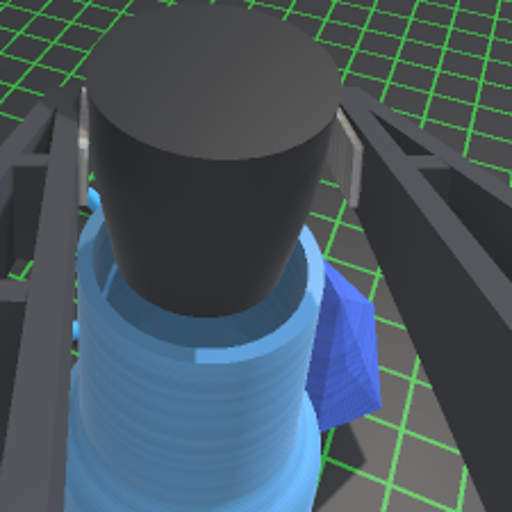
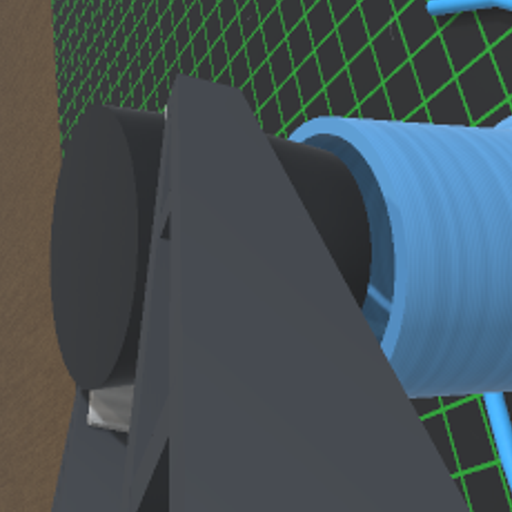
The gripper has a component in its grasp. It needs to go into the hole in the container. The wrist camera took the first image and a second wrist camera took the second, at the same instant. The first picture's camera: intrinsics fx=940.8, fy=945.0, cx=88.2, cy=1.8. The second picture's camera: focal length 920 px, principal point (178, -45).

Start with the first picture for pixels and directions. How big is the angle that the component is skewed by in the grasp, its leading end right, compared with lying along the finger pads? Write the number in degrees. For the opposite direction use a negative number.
0.0
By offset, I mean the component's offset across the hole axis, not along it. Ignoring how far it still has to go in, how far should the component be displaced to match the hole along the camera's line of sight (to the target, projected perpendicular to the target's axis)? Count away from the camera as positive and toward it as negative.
-1.8 mm
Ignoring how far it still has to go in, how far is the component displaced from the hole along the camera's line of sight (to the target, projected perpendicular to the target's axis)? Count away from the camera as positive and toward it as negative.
+1.8 mm
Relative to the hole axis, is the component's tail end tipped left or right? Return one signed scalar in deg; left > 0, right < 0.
0.0
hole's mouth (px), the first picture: (199, 257)
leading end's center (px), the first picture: (198, 247)
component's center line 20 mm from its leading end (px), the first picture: (205, 152)
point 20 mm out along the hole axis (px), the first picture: (206, 161)
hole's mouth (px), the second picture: (322, 253)
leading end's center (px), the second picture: (316, 243)
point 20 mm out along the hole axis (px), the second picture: (195, 252)
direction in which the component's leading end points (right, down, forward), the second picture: [0.92, 0.13, 0.38]
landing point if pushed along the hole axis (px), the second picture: (317, 243)
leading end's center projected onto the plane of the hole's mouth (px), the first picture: (198, 248)
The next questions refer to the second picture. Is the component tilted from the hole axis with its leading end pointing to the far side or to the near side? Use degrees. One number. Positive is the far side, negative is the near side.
0.0
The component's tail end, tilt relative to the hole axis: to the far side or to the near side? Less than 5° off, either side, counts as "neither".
neither
